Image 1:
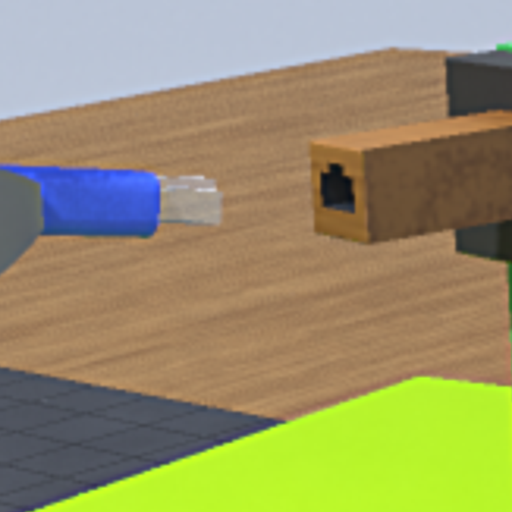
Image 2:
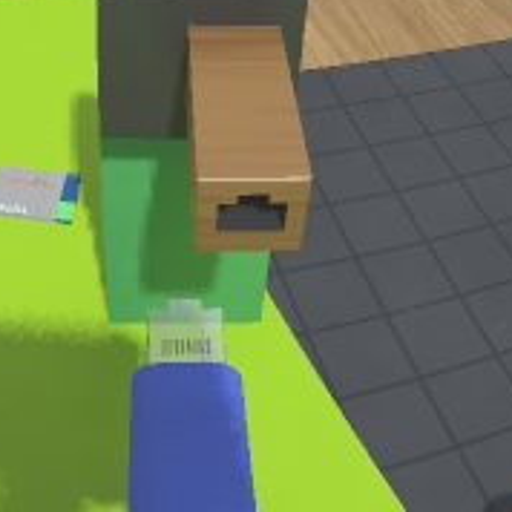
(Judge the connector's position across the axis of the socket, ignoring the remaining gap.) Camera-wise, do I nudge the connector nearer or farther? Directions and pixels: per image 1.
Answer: nearer
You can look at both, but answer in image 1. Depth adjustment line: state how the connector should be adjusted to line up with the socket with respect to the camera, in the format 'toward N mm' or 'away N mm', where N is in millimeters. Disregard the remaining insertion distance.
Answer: toward 12 mm
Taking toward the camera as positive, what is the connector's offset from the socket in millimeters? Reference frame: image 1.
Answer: -12 mm
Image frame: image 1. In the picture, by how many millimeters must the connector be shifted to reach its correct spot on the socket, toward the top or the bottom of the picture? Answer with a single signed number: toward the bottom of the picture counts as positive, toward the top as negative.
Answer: +2 mm
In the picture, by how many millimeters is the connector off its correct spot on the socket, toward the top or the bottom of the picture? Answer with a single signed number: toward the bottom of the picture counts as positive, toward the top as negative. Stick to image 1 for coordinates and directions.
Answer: -2 mm
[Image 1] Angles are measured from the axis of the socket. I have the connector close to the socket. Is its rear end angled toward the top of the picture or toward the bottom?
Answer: Top
